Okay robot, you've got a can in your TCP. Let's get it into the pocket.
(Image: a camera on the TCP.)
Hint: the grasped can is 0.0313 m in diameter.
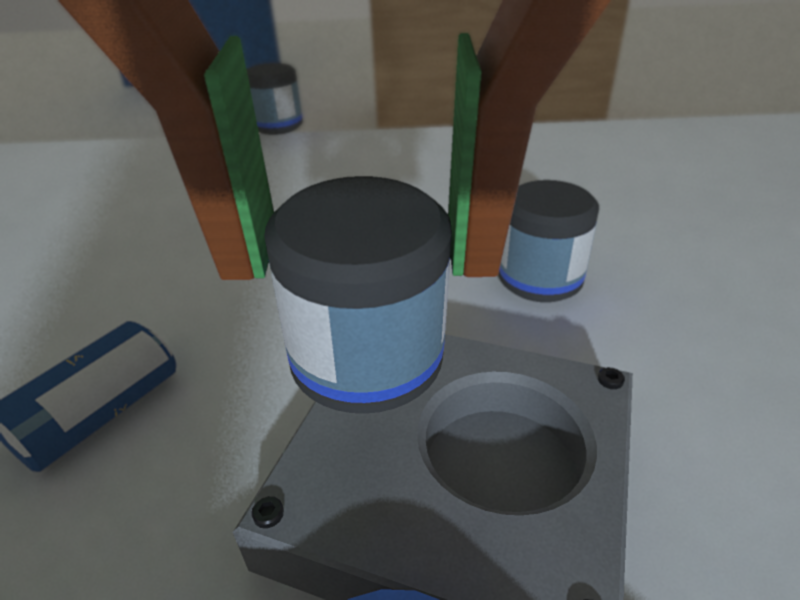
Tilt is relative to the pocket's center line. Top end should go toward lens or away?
away
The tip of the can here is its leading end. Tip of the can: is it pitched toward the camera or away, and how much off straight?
Away, 3°
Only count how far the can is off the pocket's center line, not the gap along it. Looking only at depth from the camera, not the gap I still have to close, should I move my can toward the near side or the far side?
Toward the far side.
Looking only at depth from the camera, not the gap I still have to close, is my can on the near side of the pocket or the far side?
It's on the near side.
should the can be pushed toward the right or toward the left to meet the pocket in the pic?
toward the right
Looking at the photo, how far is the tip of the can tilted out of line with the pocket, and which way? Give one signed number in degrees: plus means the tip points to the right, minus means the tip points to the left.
-2°
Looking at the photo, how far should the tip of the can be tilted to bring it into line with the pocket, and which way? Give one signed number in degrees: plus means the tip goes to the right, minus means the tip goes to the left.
2°
